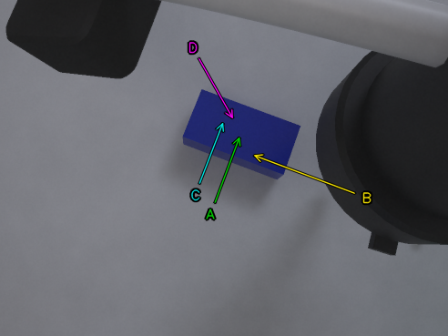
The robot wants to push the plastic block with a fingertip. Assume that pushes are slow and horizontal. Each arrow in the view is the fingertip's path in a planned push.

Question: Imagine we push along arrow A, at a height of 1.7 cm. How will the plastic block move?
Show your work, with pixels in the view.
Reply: The push goes from [214, 202] to [239, 138].
In the view, it goes mostly up.
The center of mass is at [240, 135].
The push's line passes through the center of mass.
Pushing up, through the center of mass, slides it with almost no turn.
Answer: It slides along with almost no turn.
